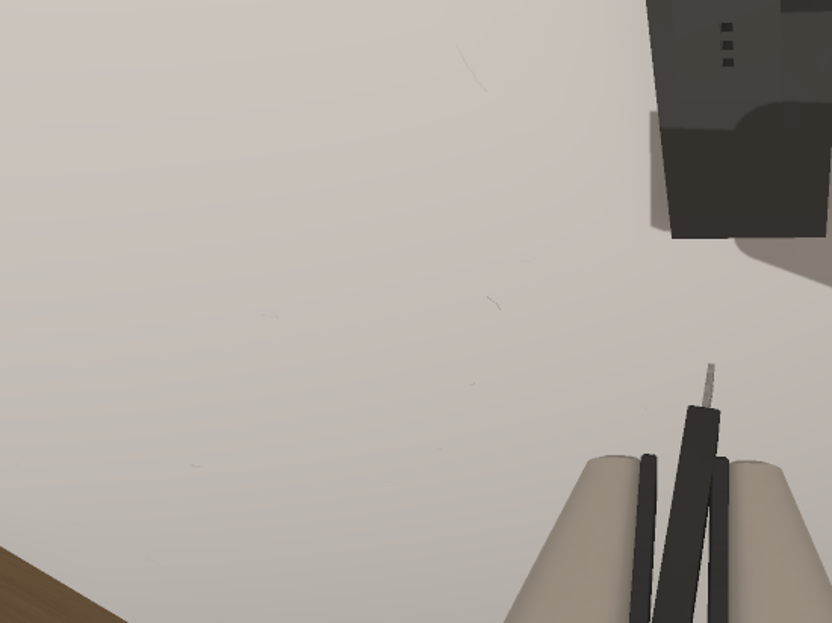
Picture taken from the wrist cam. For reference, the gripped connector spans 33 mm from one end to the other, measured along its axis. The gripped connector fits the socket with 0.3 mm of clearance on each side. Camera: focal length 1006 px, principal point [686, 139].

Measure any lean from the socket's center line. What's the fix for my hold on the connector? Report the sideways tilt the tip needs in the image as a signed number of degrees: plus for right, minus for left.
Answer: -7°
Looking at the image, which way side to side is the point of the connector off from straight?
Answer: Right
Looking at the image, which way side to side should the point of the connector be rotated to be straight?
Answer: Left
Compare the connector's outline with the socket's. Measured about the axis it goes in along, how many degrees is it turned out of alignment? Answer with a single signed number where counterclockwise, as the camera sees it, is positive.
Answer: -4 degrees
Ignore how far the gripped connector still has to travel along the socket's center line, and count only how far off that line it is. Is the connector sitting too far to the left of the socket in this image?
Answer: Yes
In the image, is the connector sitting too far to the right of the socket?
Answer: No
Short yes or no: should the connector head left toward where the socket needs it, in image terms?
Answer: No
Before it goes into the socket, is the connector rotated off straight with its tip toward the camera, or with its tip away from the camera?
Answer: It's rotated with its tip toward the camera.
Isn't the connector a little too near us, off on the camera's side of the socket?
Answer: No
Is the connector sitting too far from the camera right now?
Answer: Yes
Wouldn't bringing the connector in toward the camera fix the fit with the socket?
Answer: Yes
